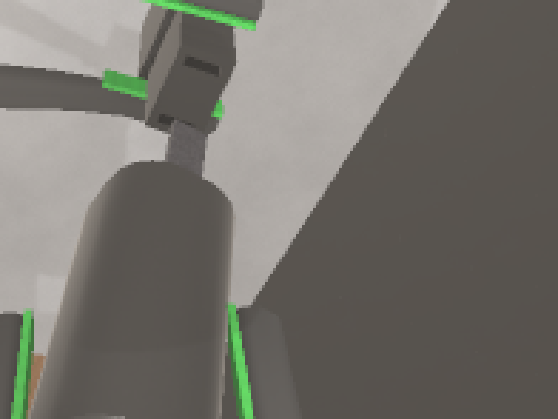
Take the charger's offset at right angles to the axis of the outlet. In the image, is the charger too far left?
Yes
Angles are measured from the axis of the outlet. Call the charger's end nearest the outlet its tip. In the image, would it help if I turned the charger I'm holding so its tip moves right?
No
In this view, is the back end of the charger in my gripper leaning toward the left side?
Yes
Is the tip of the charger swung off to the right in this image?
Yes.
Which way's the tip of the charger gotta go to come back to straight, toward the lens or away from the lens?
Away
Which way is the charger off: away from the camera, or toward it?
away
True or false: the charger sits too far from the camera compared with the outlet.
True
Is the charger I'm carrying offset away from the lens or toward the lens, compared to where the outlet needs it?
It's offset away from the lens.
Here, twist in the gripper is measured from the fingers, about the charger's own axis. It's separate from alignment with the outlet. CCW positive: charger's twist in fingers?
-30°
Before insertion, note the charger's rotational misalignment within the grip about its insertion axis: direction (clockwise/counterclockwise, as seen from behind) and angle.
Clockwise, 30°
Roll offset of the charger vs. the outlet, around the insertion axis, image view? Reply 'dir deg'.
cw 9
